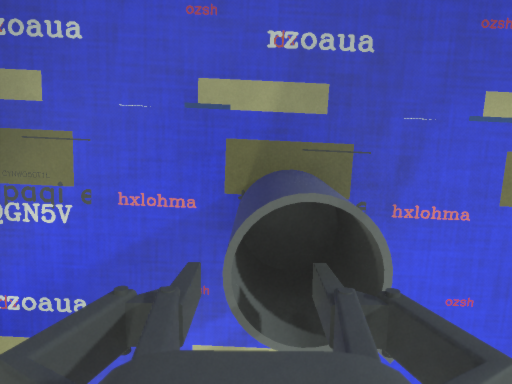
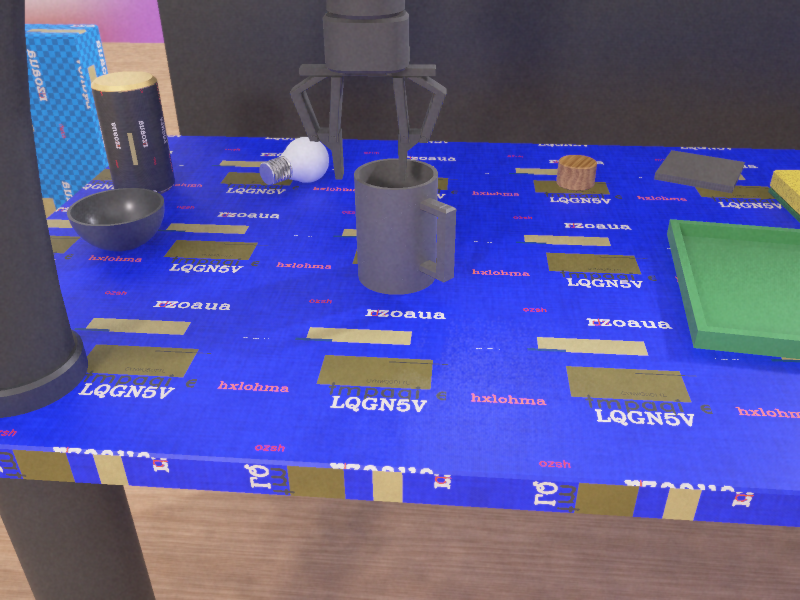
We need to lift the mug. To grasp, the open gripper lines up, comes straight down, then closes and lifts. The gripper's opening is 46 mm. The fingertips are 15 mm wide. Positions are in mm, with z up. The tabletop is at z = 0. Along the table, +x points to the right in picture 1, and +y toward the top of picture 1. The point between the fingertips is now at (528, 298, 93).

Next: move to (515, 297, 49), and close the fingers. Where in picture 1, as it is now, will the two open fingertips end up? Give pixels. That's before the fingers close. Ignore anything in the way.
(189, 249) and (276, 249)

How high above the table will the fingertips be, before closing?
49 mm

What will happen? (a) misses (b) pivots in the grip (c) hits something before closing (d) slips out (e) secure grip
e
